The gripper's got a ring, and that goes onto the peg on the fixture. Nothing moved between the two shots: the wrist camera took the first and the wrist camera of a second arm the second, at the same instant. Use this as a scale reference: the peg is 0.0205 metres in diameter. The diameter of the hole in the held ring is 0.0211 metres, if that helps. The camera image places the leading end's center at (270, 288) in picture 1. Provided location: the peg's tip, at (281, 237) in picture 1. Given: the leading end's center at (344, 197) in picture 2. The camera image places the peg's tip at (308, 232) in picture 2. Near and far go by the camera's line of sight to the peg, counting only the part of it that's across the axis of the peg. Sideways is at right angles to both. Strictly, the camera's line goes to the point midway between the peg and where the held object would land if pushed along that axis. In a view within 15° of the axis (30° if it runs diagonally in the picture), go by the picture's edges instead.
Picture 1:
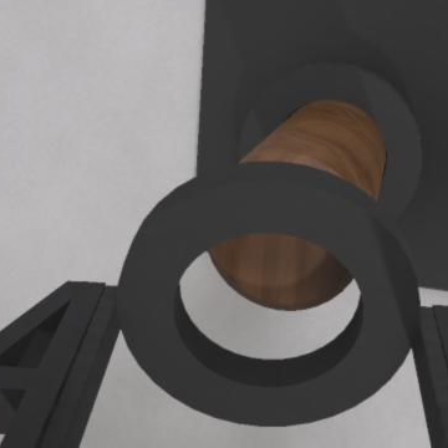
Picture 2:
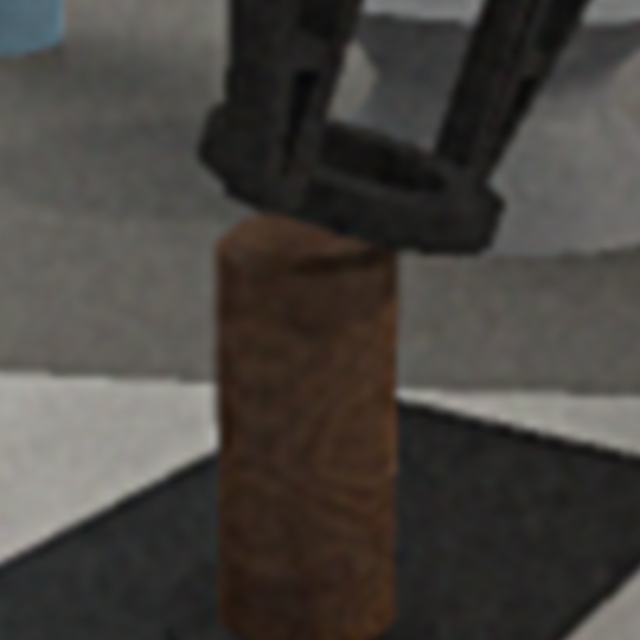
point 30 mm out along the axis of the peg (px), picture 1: (213, 353)
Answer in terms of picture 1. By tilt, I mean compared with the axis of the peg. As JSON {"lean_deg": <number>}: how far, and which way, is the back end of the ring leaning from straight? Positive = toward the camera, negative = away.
{"lean_deg": -8}
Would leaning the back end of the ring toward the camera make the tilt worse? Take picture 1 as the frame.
No
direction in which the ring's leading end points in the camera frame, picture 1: [0.01, -0.43, 0.90]
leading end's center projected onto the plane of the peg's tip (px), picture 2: (343, 239)
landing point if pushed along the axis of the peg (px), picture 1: (277, 273)
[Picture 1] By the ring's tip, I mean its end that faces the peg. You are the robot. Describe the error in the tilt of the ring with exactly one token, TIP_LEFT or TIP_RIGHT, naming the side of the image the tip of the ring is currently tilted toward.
TIP_LEFT
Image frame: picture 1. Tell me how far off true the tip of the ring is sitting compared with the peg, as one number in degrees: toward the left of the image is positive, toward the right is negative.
14°
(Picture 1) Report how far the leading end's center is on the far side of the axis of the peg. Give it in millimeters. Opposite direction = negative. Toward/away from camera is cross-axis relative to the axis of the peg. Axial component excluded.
4
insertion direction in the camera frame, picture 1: [0.17, -0.20, 0.97]
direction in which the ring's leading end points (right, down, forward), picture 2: [-0.31, 0.94, 0.13]
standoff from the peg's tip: 5 mm
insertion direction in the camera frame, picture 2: [-0.04, 0.98, 0.19]
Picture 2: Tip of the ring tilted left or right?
Left
